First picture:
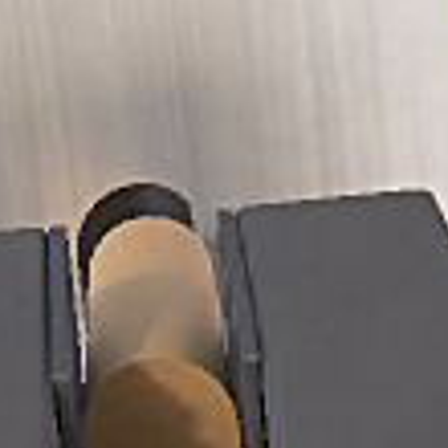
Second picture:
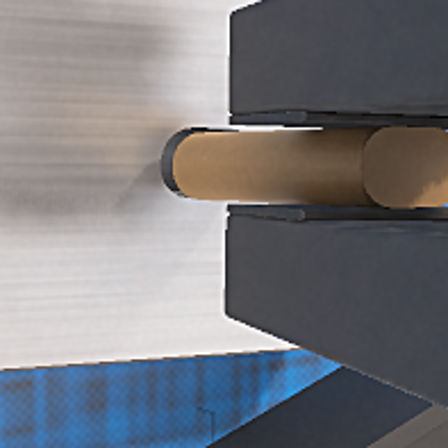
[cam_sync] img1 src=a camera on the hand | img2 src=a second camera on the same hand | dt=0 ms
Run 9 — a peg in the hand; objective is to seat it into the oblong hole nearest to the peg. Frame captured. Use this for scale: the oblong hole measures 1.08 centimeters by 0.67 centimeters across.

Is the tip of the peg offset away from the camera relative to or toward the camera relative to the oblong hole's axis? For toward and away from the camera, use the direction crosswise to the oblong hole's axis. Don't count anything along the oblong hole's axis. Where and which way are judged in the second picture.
toward
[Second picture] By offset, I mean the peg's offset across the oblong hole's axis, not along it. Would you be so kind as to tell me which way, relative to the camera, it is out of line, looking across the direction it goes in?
Toward the camera
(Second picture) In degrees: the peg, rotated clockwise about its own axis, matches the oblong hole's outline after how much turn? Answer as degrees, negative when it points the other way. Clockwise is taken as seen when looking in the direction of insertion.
0
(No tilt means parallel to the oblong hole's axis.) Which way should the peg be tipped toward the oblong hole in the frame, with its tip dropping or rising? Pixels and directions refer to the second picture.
rising
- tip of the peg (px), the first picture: (155, 316)
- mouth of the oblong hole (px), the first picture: (146, 285)
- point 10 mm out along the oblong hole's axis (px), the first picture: (174, 329)
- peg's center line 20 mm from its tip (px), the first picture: (162, 425)
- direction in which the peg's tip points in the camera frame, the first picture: [-0.01, -0.22, 0.97]
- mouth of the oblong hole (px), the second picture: (209, 163)
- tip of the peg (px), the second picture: (219, 166)
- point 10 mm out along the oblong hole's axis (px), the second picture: (266, 176)
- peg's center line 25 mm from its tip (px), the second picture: (387, 167)
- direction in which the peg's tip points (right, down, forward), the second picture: [-0.53, -0.03, 0.85]
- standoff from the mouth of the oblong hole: 0.33 cm
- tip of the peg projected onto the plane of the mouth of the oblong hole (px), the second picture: (201, 162)
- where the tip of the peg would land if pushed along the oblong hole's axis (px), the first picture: (146, 301)
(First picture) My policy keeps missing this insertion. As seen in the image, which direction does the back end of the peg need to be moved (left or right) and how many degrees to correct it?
Right, 7 degrees
